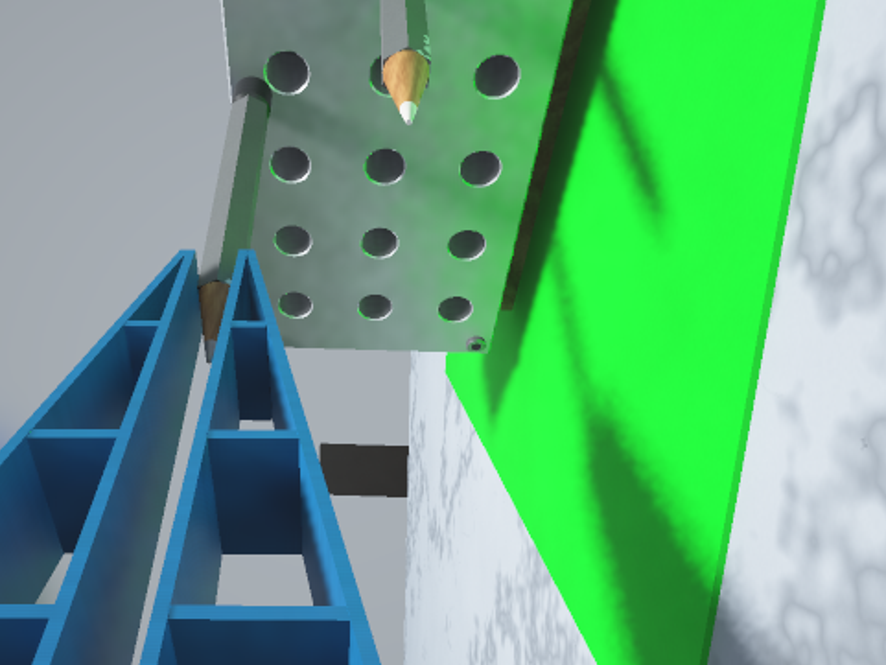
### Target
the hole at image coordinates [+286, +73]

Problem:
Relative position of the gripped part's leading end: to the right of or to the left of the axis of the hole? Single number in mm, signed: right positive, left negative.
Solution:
-7.3
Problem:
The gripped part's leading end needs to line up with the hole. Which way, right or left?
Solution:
Right
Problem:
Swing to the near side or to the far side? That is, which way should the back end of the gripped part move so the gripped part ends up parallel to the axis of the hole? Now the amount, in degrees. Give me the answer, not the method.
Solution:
Near side, 4.0°
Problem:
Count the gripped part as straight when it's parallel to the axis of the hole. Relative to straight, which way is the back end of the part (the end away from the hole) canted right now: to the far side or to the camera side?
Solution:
Far side
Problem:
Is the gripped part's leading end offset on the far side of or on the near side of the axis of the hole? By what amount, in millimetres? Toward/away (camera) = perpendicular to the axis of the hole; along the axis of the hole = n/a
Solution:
Far side, 6.5 mm
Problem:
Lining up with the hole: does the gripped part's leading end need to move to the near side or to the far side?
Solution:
Near side
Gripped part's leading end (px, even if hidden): [253, 92]
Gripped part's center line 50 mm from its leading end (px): [231, 226]
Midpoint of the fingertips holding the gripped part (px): [221, 288]
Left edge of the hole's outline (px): [265, 68]
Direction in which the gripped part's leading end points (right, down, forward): [0.04, -0.81, 0.59]
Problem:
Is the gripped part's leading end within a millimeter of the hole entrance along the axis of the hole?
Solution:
Yes
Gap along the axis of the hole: 0.4 mm
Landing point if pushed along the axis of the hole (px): [253, 91]
